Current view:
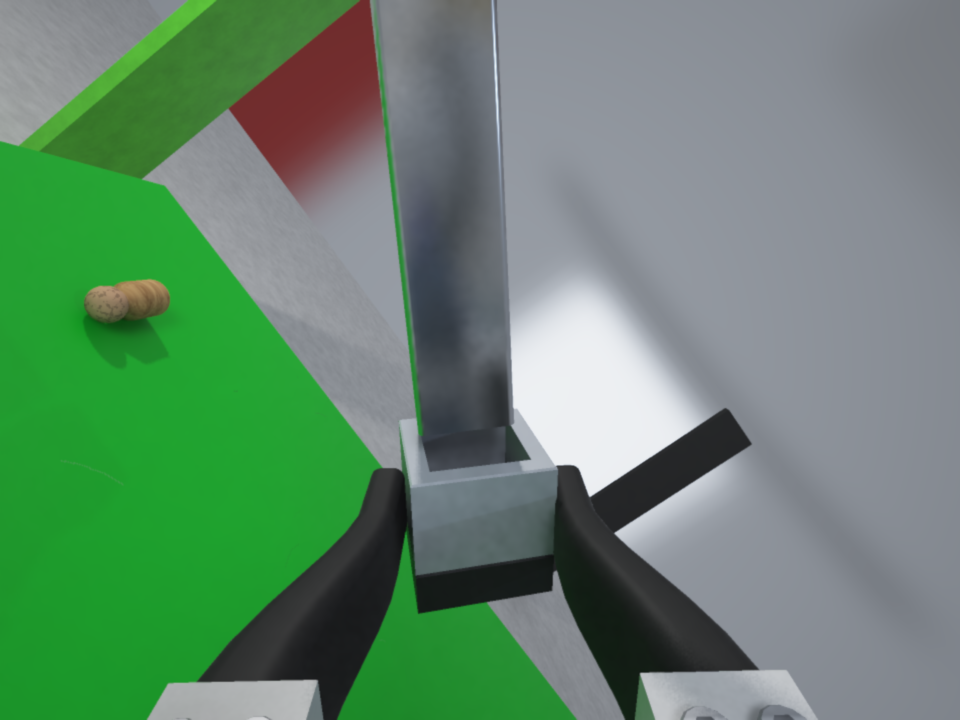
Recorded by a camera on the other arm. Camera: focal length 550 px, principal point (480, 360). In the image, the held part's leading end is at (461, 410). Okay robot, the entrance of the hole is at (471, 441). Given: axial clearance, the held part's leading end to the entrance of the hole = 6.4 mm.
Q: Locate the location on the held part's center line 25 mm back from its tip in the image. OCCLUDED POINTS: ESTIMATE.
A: (453, 299)
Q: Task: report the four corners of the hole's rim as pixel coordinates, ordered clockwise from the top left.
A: (418, 425), (505, 416), (531, 459), (429, 472)
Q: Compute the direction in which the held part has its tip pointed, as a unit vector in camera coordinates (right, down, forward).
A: [0.06, 0.93, 0.35]
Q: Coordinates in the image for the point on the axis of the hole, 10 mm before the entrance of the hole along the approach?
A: (470, 399)
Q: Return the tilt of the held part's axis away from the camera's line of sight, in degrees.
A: 64 deg
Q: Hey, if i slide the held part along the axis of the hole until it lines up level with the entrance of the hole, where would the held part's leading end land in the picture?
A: (462, 436)
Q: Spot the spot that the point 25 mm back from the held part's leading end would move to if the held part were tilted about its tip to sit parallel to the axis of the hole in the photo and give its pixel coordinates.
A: (459, 299)
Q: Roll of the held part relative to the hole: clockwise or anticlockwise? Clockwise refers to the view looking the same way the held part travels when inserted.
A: clockwise
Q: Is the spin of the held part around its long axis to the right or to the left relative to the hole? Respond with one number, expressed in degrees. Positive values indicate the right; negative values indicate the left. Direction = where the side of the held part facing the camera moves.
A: -4
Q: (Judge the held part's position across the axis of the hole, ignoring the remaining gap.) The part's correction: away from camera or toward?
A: Toward the camera.
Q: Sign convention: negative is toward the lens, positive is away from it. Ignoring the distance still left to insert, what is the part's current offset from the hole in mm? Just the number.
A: 2.6
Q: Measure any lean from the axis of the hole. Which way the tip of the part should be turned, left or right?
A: It should be turned to the left.
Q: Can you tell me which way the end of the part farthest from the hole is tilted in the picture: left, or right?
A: Left
